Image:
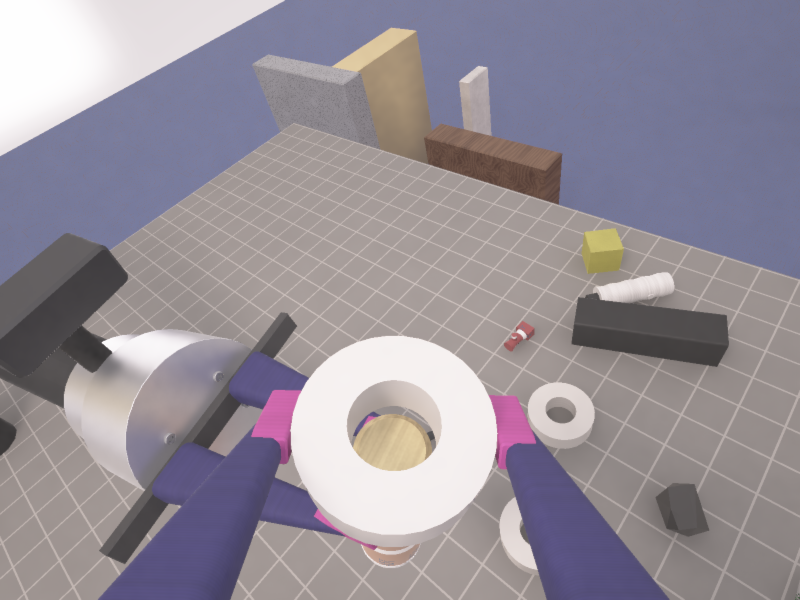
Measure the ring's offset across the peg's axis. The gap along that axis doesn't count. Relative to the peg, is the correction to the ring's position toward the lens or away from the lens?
Toward the lens

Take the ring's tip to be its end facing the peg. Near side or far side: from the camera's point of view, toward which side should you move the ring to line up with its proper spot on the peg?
Near side
